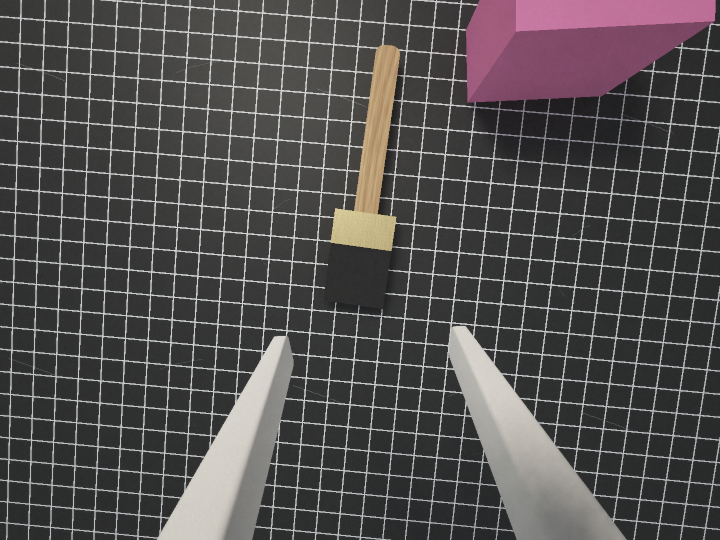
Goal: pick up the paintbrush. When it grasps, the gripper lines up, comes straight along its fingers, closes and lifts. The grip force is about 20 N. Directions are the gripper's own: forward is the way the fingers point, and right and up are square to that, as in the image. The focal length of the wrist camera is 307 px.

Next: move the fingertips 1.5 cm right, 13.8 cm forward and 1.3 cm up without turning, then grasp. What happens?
A finger hits the paintbrush on the way in.

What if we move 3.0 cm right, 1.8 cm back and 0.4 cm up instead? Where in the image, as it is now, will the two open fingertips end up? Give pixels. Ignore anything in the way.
(370, 372) and (559, 362)

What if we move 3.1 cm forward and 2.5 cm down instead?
(310, 343) and (429, 336)
